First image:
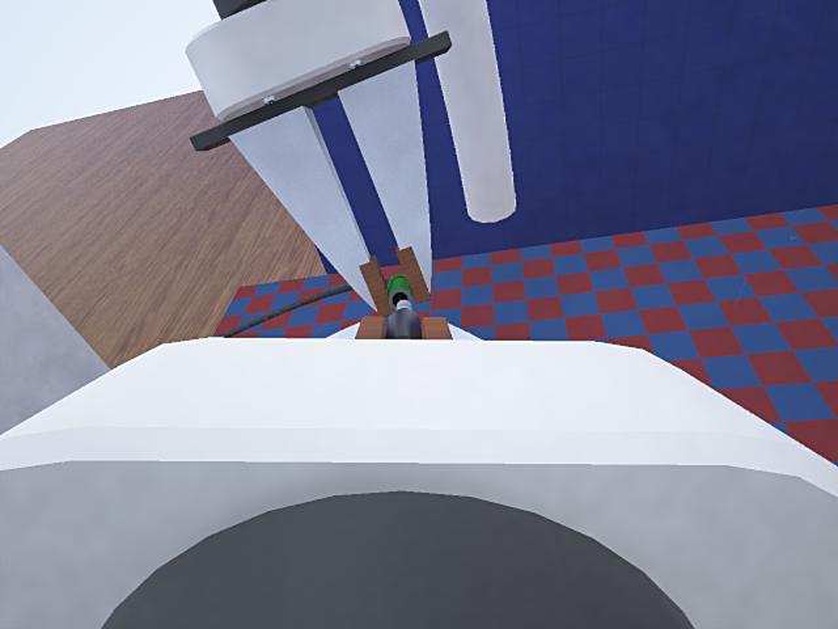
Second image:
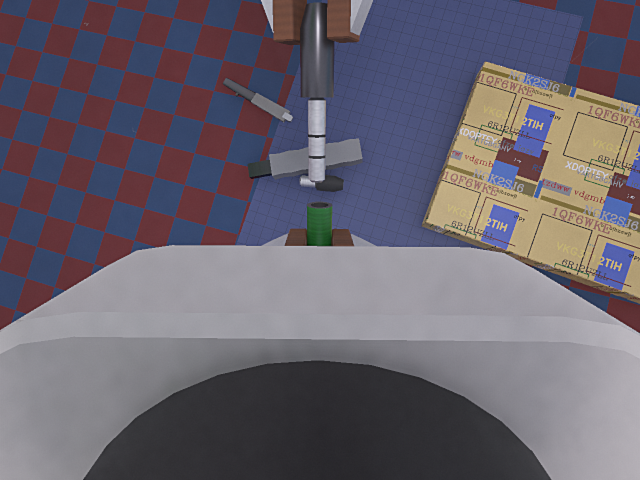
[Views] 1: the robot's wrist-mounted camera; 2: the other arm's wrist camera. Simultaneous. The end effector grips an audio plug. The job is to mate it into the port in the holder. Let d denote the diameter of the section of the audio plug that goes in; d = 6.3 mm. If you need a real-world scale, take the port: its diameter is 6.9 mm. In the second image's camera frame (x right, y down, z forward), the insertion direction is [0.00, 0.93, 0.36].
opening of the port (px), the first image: (400, 300)
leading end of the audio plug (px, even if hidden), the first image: (404, 307)
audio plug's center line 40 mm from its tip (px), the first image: (403, 331)
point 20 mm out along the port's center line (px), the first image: (399, 309)
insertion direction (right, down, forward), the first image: [-0.01, -0.23, 0.97]
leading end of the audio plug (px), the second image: (316, 181)
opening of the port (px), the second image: (319, 205)
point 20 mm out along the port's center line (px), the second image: (320, 152)
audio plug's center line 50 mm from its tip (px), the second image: (317, 33)
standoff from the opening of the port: 8.8 mm
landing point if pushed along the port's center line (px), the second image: (316, 203)
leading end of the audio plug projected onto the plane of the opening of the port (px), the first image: (404, 302)

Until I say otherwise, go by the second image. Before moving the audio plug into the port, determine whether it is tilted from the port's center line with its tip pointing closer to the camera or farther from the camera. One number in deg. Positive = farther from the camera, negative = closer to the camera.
0

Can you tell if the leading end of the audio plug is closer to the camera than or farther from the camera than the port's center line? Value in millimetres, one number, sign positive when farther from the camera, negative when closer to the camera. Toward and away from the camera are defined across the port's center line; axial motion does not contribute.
1.8

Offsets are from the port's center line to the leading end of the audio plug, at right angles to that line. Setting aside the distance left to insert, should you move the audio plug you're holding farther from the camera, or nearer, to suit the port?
Nearer
